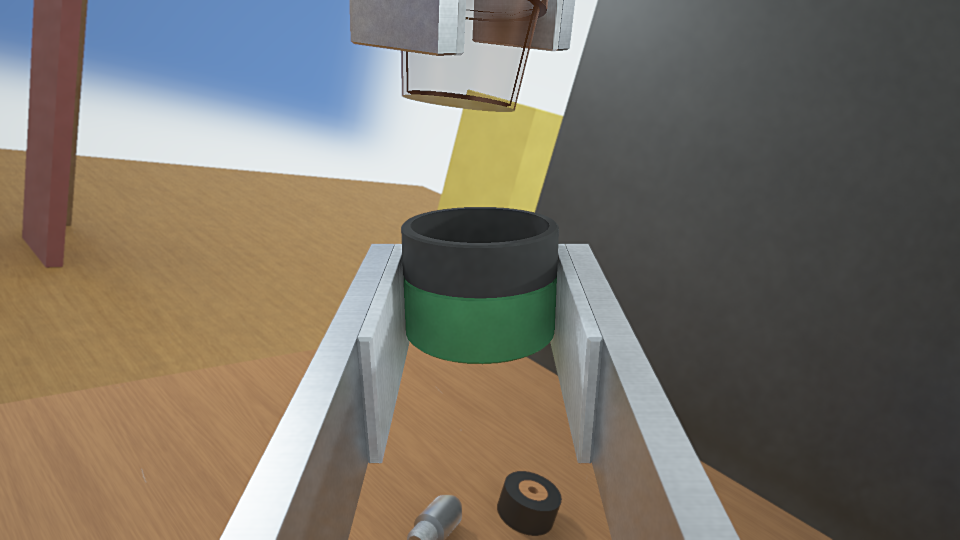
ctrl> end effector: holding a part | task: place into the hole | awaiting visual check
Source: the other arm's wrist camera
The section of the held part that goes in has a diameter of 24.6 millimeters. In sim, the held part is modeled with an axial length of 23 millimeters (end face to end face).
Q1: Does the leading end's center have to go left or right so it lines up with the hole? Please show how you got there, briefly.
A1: Leading end at [458, 103], hole at [479, 223]
Gap along the axis ≈ 22.9 mm
Pushed straight in, it lands at [459, 207]
Its miss has a component of 19.8 px left
Scale that way ≈ 4.62 px/mm
Offset = 19.8 / 4.62 = 4.3 mm
=> Right

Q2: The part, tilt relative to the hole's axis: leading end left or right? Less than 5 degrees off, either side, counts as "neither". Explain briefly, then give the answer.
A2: Leading end at [458, 103]
20 mm back along its center line: [469, 5]
If it were straight, that would be at [457, 2]
The difference has a component of 12.2 px right
At about 4.83 px/mm, that's 12.2 / 4.83 = 2.5 mm
Its rear end leans asin(2.5 / 20) = 7° that way, so its leading end points left
=> Left

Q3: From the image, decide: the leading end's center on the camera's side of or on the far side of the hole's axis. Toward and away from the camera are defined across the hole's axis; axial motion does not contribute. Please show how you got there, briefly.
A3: Leading end at [458, 103], hole at [479, 223]
Gap along the axis ≈ 22.9 mm
Pushed straight in, it lands at [459, 207]
Its miss has a component of 15.9 px away from the camera
Scale that way ≈ 1.08 px/mm
Offset = 15.9 / 1.08 = 14.7 mm
=> Far side

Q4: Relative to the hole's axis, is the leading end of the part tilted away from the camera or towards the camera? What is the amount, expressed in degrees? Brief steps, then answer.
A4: If it were straight, the part would be seen about 87° from end-on
It's seen about 95° from end-on
Its rear end leans 95 - 87 = 8° away from the camera, so its leading end points towards the camera
=> 8 degrees towards

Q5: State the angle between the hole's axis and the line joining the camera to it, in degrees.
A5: 76
